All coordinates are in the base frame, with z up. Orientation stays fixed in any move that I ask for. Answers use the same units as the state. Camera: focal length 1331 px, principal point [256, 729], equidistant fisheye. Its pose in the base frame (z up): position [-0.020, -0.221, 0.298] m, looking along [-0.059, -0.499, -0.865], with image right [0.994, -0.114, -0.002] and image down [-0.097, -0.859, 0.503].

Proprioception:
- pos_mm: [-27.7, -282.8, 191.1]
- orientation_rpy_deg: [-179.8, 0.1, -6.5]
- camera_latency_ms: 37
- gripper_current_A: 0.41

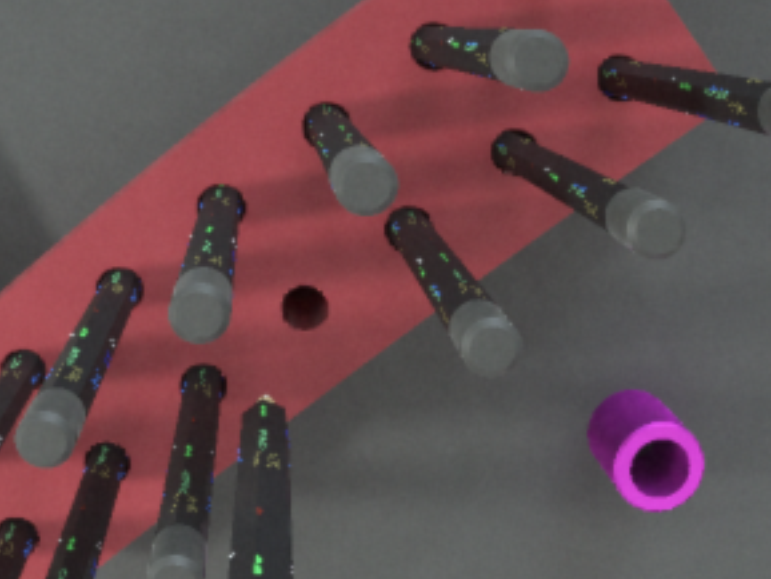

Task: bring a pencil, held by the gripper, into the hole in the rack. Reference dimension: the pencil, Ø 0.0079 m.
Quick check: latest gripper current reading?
0.41 A
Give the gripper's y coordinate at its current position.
-282.8 mm
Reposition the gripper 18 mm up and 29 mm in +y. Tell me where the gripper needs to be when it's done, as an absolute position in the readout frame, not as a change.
[-27.7, -253.8, 209.1]
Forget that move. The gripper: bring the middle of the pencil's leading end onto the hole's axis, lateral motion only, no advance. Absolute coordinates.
[-19.1, -277.4, 191.1]
